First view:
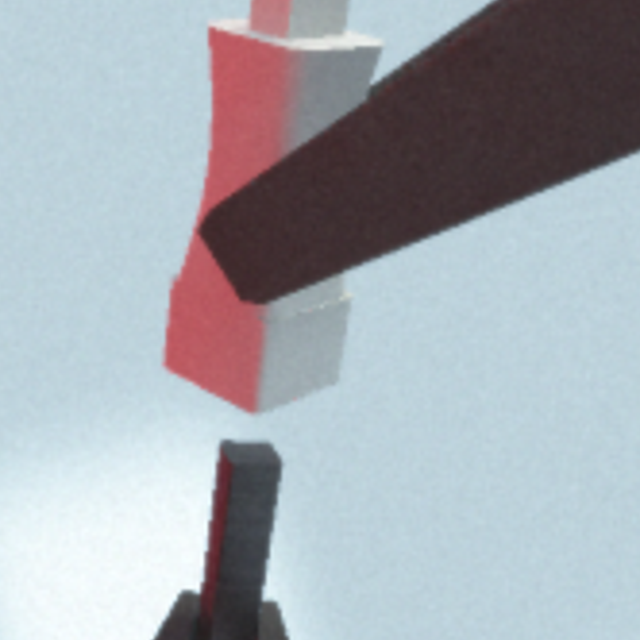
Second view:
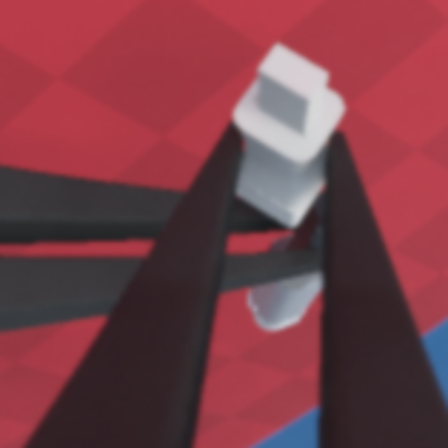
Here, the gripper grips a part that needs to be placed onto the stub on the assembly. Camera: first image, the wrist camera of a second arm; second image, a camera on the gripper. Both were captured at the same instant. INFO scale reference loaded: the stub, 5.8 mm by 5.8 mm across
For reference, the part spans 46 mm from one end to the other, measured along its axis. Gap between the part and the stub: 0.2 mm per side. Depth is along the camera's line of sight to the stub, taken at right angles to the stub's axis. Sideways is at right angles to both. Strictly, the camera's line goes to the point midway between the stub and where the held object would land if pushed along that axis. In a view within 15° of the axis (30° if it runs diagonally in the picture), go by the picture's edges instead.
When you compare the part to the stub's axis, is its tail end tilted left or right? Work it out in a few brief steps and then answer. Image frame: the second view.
Leading end at [281, 182]
30 mm back along its center line: [288, 118]
If it were straight, that would be at [304, 118]
The difference has a component of 14.3 px left
At about 6.89 px/mm, that's 14.3 / 6.89 = 2.1 mm
Its tail end leans asin(2.1 / 30) = 4° that way, so its leading end points right
Answer: left

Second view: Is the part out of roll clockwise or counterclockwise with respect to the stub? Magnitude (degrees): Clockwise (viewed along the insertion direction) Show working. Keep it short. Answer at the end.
Across its leading end, its midline runs from [252, 164] to [312, 200]
Matched to the stub, that would run from [267, 152] to [296, 213]
So it's rolled about 34° counterclockwise
Answer: counterclockwise, 34°

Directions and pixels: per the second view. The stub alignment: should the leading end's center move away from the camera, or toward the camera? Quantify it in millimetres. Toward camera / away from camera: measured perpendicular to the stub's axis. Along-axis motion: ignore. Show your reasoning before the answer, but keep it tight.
The second view: leading end at [281, 182], stub at [329, 204]
The first view: leading end at [250, 376], stub at [250, 452]
Let g be the gap along the axis, d the offset away from the second view's camera, and s the offset to the right in the second view
s ≈ -9.3 mm
In the second view it looks -0.4 mm out along the axis: 0.33 g + 0.94 d + 0.07 s = -0.4
In the first view it looks 7.1 mm out along the axis: 0.91 g + 0.2 d + 0.36 s = 7.1
Solving: g = 12.4 mm, d = -4.1 mm
Answer: away, 4.1 mm

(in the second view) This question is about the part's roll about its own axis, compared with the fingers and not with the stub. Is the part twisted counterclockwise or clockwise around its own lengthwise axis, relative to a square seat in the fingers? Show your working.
Across its leading end, its midline runs from [252, 164] to [312, 200]
Square in the fingers, that would run from [246, 178] to [317, 185]
So it's rolled about 27° clockwise
Answer: clockwise
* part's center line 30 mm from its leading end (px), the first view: [292, 63]
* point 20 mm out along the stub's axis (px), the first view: [276, 270]
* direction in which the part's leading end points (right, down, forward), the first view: [-0.13, 0.93, 0.33]
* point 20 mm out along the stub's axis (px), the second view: [347, 169]
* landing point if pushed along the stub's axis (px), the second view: [274, 202]
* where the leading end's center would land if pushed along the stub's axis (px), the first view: [235, 492]
